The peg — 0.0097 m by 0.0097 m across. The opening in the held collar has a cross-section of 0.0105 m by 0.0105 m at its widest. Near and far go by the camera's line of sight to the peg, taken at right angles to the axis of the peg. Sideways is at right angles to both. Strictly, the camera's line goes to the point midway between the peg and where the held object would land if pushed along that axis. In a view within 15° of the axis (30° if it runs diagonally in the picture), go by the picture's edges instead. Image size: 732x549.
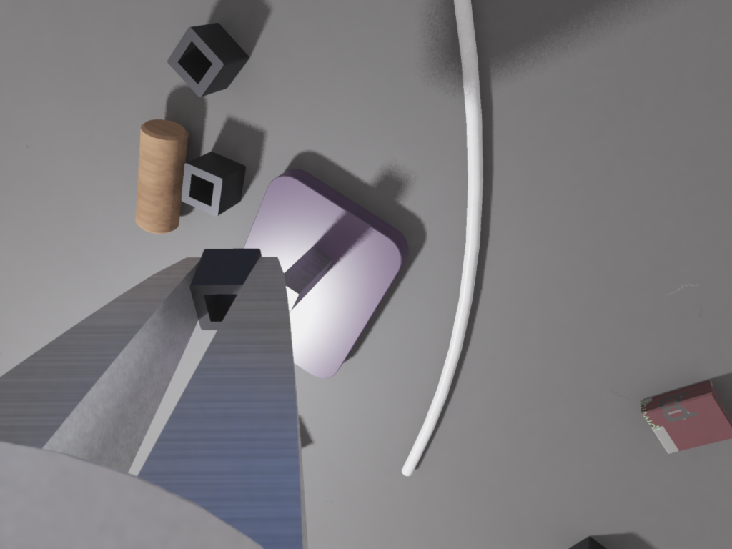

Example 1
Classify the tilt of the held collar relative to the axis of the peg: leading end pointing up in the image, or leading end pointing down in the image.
Up
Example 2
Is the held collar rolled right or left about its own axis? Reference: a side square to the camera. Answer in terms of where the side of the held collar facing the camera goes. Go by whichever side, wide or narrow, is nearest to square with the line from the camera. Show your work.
Across its leading end, its midline runs from [208, 270] to [264, 270]
Square to the camera, that would run from [208, 262] to [263, 278]
So it's rolled about 22° left
So: Left
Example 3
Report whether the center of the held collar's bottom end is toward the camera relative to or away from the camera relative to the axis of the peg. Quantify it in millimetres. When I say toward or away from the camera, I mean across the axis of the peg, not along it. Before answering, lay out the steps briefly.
Leading end at [236, 270], peg at [283, 296]
Gap along the axis ≈ 25.3 mm
Pushed straight on, it lands at [276, 238]
Its miss has a component of 34.0 px toward the camera
Scale that way ≈ 2.16 px/mm
Offset = 34.0 / 2.16 = 15.7 mm
So: Toward, 15.7 mm
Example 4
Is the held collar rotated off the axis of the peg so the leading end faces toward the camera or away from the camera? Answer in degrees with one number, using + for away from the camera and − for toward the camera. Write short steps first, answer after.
Leading end at [236, 270]
10 mm back along its center line: [230, 291]
If it were straight, that would be at [218, 285]
The difference has a component of 2.8 px toward the camera
At about 2.41 px/mm, that's 2.8 / 2.41 = 1.2 mm
Its tail end leans asin(1.2 / 10) = 7° that way, so its leading end points away from the camera
So: +7
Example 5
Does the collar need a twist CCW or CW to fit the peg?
It needs a 25° twist CW.
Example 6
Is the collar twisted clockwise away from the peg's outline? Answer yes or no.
No
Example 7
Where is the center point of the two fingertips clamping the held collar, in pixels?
[235, 273]
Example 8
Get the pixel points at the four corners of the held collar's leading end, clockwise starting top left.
[203, 248], [260, 247], [267, 291], [213, 292]
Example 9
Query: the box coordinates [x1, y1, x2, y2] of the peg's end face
[267, 279, 298, 312]
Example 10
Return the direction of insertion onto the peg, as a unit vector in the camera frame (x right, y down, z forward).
[0.35, -0.44, 0.83]
